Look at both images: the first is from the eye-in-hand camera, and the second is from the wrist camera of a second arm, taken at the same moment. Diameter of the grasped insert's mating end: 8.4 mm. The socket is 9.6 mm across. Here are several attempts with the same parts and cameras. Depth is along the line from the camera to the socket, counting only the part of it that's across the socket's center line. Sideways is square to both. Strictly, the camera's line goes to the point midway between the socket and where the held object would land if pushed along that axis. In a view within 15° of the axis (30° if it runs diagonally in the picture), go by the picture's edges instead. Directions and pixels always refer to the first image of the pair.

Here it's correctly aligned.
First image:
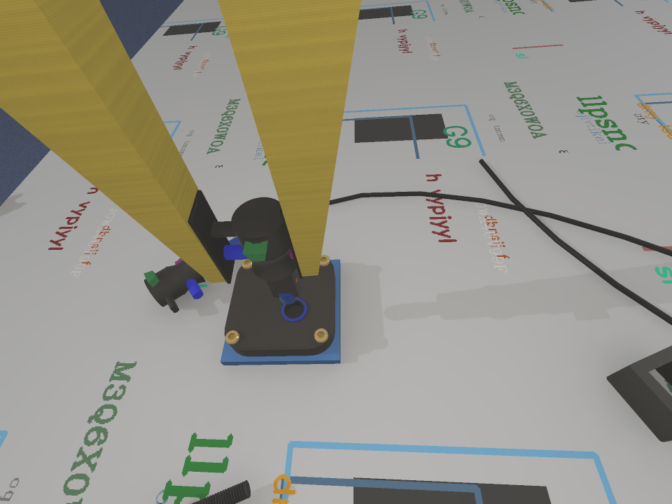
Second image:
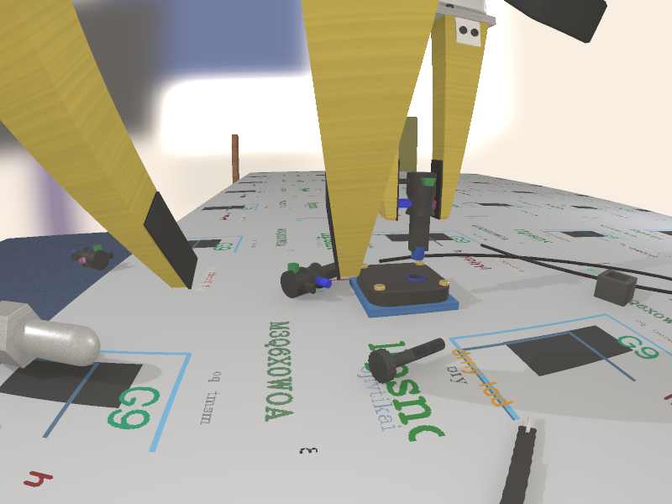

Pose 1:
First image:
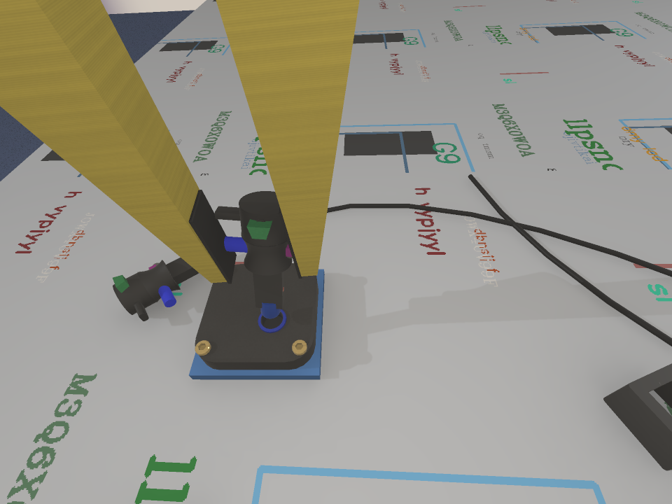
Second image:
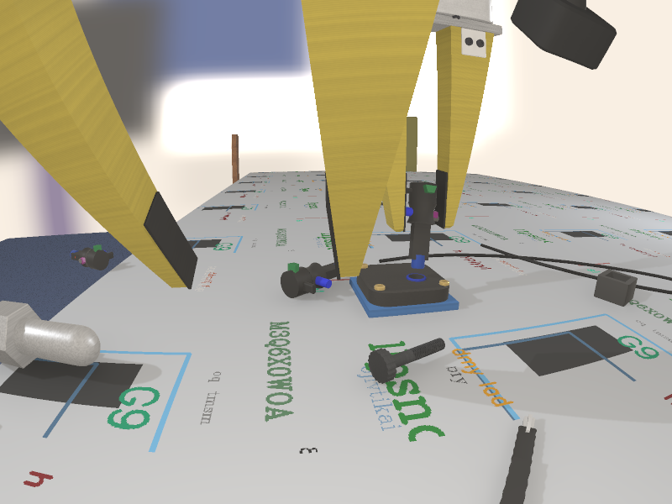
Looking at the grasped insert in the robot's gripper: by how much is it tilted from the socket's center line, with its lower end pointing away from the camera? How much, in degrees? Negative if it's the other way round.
-9.9

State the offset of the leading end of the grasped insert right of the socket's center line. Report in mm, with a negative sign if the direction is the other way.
0

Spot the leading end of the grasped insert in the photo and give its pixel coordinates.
(270, 312)

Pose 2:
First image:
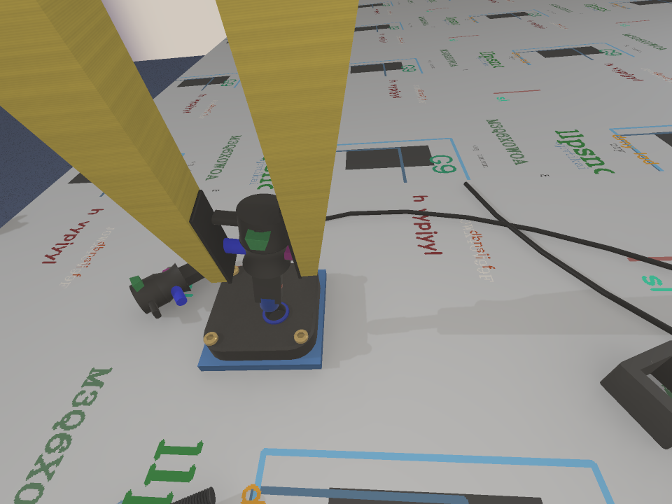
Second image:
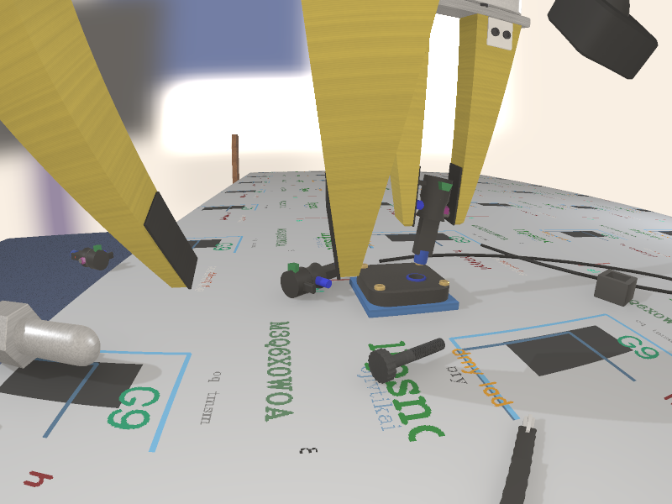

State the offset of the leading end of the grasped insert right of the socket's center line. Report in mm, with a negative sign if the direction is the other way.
-2

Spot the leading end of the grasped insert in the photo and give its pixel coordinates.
(269, 305)

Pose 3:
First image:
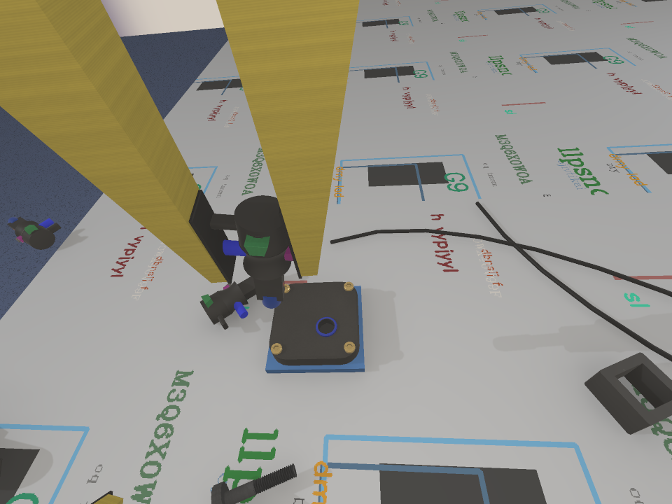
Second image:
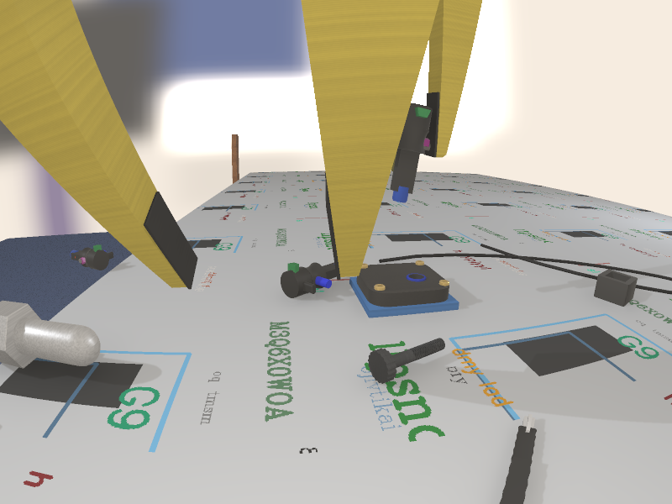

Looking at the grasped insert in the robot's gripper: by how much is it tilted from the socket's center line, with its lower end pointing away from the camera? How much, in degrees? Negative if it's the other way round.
3.4

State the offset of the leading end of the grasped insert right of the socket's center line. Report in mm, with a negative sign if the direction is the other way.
-23

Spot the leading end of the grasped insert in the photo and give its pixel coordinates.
(271, 301)

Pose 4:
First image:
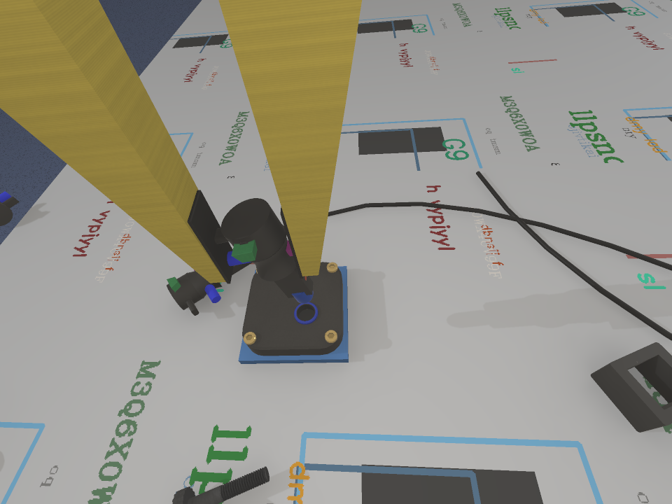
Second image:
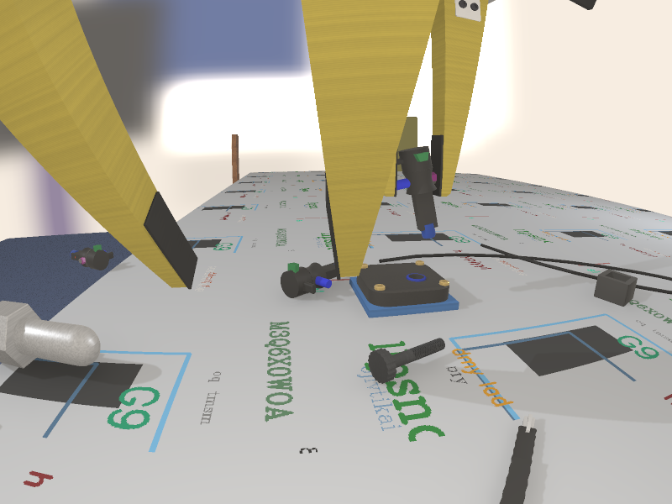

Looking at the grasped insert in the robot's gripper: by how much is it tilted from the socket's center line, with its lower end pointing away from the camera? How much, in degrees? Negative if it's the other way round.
-4.6

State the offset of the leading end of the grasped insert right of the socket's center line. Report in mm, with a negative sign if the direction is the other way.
2

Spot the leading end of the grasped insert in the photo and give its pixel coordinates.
(305, 296)

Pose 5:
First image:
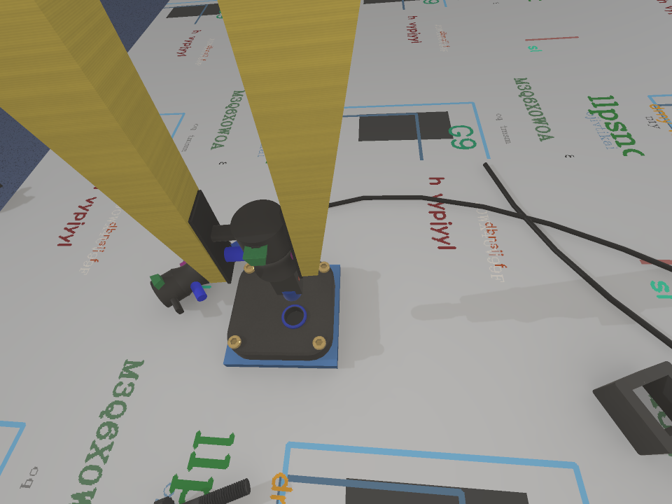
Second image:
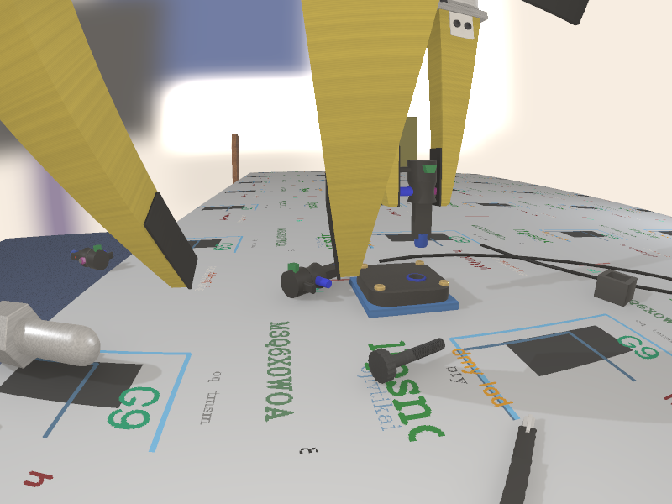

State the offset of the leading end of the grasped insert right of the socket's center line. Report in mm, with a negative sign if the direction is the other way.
4

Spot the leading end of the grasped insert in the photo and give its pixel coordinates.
(293, 293)
